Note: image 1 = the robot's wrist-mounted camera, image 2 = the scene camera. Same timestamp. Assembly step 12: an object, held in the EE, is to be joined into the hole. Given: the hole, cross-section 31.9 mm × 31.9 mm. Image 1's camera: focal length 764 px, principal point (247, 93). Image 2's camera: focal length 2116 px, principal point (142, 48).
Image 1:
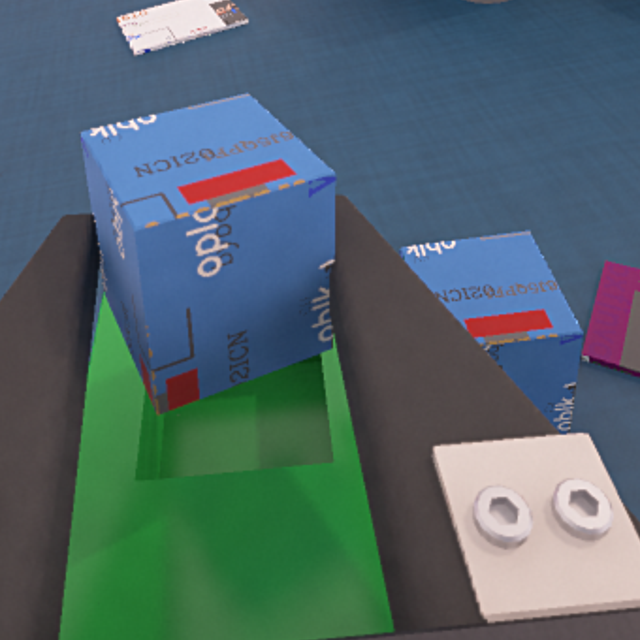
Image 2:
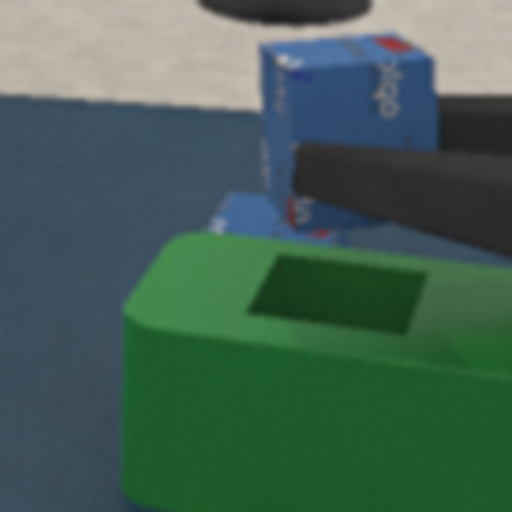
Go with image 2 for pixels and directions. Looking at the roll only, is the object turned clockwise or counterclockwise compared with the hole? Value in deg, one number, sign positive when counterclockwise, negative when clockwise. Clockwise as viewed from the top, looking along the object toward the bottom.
+24

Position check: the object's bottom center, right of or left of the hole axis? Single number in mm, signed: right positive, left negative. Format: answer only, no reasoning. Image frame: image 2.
+1

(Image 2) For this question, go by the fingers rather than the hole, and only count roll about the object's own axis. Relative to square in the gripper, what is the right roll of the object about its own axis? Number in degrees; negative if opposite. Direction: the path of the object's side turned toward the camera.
+20

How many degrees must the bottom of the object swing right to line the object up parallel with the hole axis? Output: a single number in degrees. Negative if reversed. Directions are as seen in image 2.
-5

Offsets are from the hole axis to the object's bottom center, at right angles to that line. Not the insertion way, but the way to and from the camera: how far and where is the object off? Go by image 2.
1 mm too close to the camera

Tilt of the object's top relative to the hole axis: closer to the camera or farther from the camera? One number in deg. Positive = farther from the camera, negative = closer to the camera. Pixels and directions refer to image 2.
+7

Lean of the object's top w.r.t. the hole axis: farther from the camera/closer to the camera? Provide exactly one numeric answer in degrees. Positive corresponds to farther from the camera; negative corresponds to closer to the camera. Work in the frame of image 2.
+7

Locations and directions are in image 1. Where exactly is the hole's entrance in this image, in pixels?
(233, 386)

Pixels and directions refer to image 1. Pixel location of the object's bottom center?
(212, 321)

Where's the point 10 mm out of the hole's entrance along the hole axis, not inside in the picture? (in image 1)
(225, 348)

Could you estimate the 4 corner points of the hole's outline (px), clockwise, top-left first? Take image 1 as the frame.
(152, 324), (315, 307), (334, 462), (134, 481)

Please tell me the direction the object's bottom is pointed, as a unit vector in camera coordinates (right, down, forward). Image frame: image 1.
[0.04, 0.90, 0.43]

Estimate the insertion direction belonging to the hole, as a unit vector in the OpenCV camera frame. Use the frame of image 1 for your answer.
[0.13, 0.84, 0.52]

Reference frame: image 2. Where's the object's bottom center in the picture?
(350, 209)

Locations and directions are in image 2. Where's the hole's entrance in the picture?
(339, 292)

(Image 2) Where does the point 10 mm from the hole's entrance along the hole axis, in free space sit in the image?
(341, 246)

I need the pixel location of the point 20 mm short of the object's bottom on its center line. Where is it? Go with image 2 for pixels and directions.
(346, 110)

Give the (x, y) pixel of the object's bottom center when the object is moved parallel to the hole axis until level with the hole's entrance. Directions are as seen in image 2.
(345, 295)

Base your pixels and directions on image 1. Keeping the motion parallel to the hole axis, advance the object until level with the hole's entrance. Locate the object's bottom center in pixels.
(229, 393)

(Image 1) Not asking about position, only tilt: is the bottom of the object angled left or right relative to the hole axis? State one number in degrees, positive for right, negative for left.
-7

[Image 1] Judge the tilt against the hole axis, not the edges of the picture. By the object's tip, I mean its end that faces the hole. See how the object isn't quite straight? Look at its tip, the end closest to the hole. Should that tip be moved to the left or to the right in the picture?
Right
